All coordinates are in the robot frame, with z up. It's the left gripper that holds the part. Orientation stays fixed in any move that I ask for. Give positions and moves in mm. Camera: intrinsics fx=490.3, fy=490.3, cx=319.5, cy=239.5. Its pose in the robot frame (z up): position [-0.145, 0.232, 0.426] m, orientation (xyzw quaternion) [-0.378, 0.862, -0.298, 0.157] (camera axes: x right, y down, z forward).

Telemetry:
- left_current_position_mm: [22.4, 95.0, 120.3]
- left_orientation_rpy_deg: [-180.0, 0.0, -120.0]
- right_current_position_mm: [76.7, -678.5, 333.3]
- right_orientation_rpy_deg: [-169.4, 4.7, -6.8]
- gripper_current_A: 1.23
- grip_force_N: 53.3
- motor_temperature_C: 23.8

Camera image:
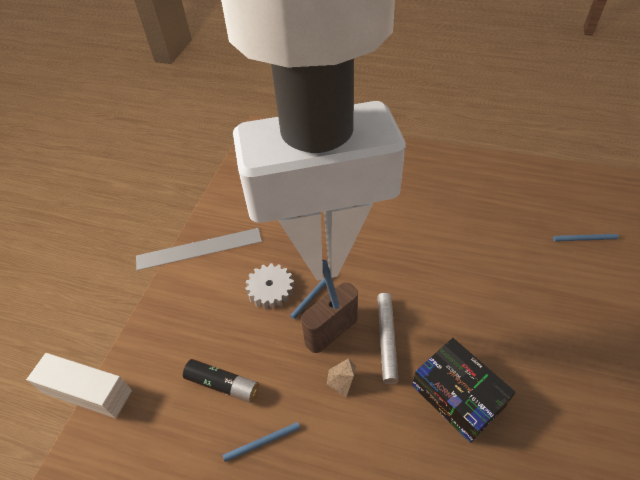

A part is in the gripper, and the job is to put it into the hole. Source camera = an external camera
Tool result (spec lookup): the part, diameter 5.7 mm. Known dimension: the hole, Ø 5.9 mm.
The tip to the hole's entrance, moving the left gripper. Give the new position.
[31.6, 91.5, 108.6]
